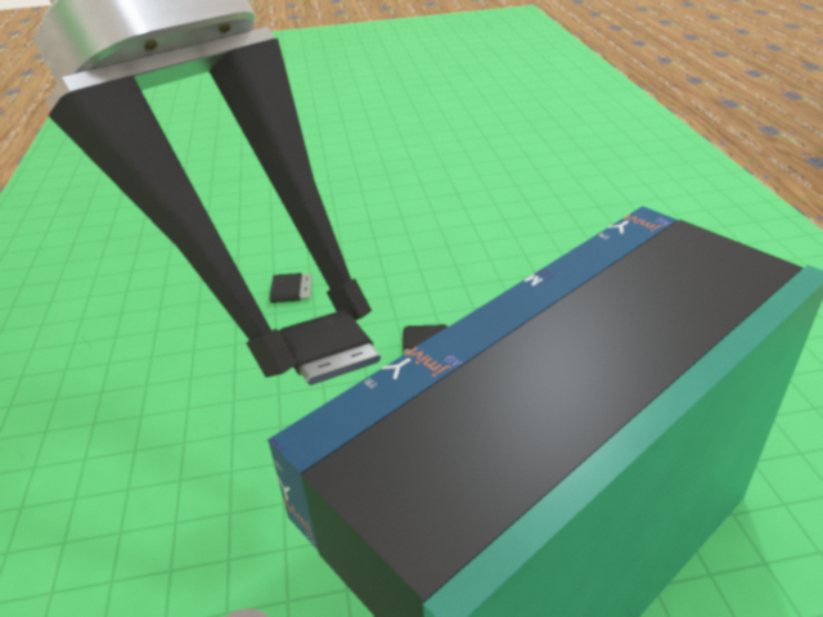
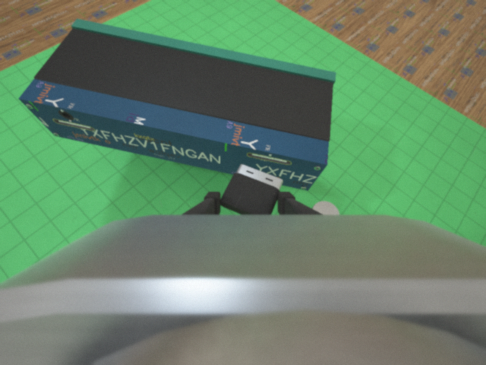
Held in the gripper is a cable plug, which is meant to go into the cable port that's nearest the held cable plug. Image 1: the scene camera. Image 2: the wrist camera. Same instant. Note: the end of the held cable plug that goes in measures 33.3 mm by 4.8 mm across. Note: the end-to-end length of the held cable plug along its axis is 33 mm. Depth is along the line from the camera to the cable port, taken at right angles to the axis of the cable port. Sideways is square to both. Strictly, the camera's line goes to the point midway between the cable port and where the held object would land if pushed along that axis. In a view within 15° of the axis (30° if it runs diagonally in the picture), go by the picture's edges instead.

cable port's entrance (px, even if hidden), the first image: [360, 397]
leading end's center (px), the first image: [345, 370]
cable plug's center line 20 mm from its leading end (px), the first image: [325, 343]
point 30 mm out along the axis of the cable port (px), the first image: [316, 361]
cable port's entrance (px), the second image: [269, 158]
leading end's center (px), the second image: [261, 173]
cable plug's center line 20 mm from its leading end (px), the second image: [250, 196]
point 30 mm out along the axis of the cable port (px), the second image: [262, 194]
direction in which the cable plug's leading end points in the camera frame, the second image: [0.40, -0.81, 0.43]
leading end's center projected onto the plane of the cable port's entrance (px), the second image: [264, 155]
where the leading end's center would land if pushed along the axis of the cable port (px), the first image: [367, 388]
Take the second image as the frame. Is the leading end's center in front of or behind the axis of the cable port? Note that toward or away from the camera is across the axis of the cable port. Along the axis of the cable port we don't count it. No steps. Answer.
in front
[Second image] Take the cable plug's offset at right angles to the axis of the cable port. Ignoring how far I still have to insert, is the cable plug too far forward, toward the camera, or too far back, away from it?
It's too far forward.
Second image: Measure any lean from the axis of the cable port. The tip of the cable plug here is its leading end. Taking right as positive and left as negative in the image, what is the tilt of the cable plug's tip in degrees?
12°
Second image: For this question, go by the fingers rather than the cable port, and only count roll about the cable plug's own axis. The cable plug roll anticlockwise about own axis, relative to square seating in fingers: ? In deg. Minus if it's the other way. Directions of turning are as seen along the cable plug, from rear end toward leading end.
0
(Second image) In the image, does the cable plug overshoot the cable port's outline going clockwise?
No.
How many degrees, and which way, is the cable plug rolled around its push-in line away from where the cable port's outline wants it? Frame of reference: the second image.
4° counterclockwise.
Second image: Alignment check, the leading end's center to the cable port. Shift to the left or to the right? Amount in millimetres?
4 mm right
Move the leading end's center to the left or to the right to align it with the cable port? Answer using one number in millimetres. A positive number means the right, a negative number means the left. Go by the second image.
4
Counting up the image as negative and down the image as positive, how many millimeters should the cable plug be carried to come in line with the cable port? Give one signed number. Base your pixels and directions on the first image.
+5 mm
